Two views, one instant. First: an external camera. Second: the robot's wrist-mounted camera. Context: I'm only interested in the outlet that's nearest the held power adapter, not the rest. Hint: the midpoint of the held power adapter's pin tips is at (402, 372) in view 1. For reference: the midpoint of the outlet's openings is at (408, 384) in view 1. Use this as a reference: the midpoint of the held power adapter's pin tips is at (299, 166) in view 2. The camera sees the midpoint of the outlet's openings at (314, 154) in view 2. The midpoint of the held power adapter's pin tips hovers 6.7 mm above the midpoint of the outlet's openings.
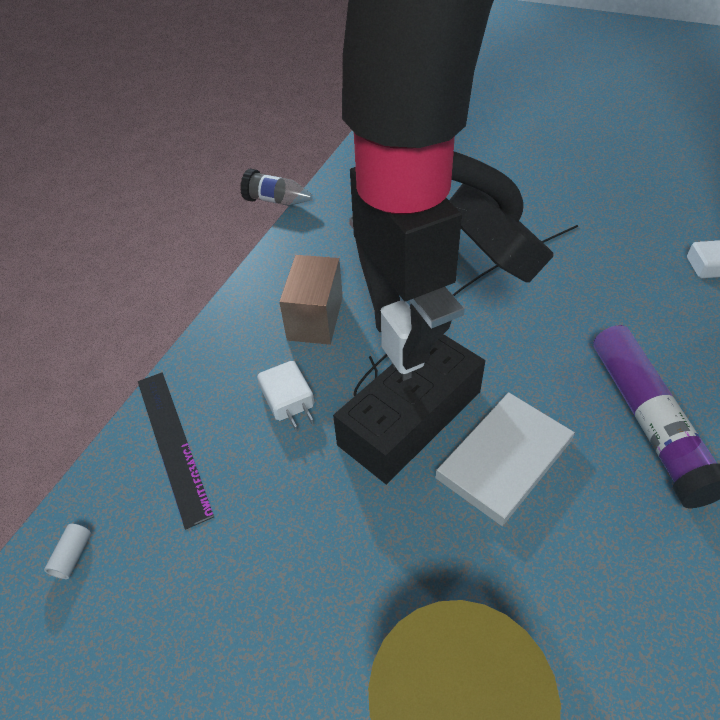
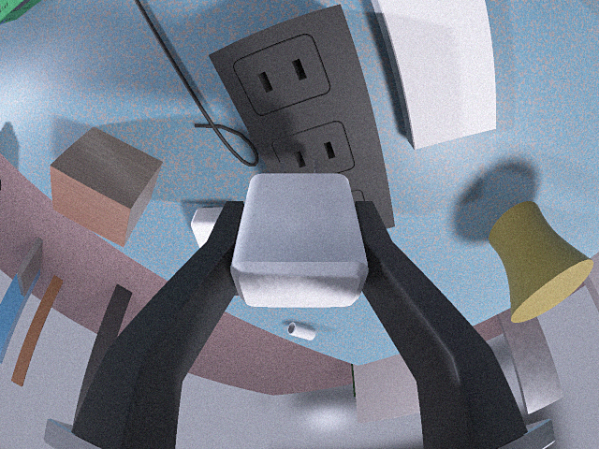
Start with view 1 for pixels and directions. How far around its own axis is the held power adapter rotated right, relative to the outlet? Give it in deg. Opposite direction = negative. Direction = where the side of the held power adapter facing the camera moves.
-20.4
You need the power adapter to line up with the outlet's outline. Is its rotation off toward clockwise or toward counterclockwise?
It's off toward clockwise.
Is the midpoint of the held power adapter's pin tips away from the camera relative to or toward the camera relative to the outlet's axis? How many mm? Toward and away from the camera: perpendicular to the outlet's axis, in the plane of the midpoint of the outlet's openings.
Away, 4.7 mm
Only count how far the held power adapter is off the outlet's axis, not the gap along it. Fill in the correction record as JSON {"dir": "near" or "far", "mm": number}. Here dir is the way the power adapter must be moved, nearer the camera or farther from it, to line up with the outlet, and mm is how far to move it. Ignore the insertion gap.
{"dir": "near", "mm": 4.7}
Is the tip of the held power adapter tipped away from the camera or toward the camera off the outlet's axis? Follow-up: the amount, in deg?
0.0 degrees
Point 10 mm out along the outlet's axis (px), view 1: (408, 375)
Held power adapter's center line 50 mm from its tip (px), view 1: (403, 323)
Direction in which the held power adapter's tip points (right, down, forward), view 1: [0.04, 0.65, 0.76]
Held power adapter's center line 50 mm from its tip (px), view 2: (299, 273)
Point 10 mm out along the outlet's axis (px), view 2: (315, 167)
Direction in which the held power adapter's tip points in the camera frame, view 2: [0.00, -0.70, 0.72]
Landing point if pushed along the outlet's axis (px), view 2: (299, 157)
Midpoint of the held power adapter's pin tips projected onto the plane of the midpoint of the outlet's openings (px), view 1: (402, 378)
